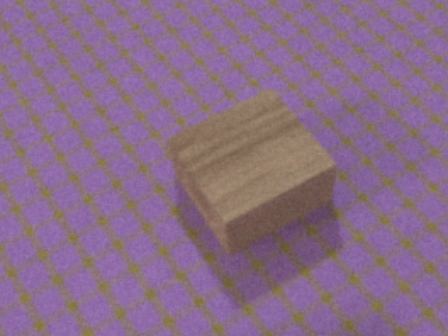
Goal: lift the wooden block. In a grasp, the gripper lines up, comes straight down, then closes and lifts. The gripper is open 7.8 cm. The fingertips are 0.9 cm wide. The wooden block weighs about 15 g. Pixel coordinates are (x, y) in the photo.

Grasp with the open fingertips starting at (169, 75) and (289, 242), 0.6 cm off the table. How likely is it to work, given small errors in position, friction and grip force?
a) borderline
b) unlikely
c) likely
c
